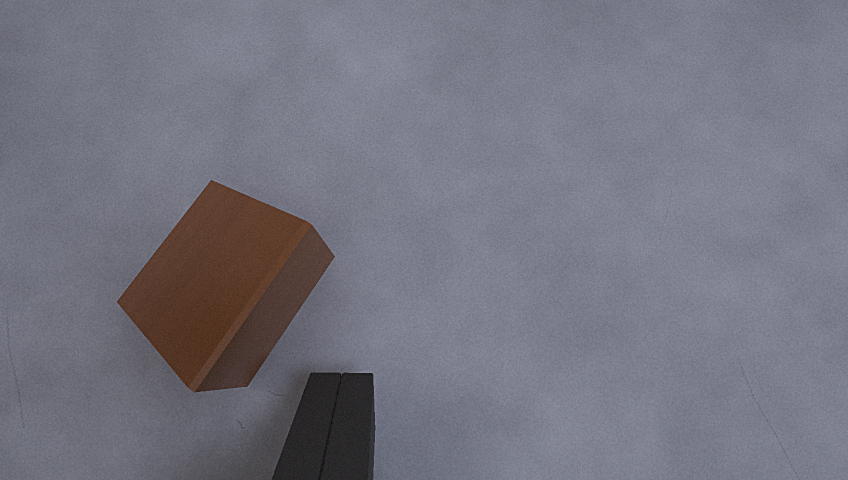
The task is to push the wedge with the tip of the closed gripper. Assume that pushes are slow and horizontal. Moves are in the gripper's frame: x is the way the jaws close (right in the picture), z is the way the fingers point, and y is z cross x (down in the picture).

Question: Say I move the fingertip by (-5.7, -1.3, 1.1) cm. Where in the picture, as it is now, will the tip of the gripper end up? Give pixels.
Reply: (157, 341)

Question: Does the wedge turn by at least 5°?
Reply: Yes
